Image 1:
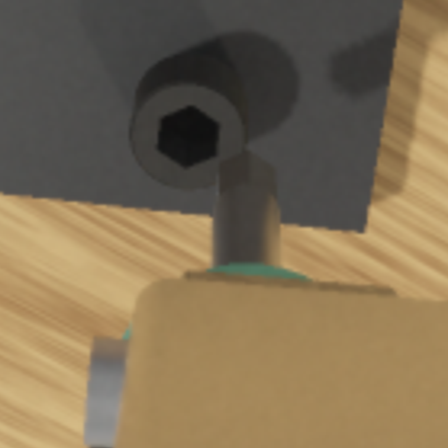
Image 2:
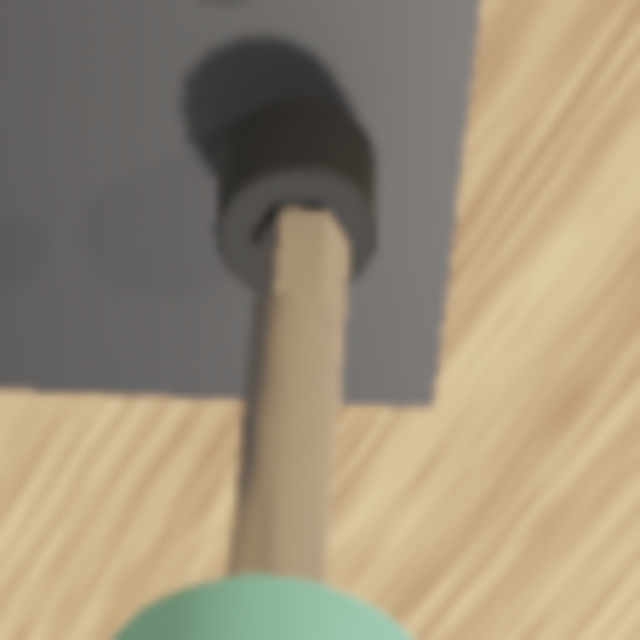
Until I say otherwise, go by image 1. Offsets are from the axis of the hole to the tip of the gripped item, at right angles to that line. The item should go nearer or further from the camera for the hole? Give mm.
Nearer, 0.8 mm.
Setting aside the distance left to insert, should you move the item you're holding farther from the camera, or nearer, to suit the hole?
Nearer
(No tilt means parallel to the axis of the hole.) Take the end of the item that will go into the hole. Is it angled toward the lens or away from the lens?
Away from the lens
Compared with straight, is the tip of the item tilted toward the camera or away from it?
The tip is tilted 2° away from the camera.
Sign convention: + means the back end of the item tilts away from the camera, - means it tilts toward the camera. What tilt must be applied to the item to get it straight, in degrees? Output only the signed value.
+2
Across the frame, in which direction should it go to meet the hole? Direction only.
left
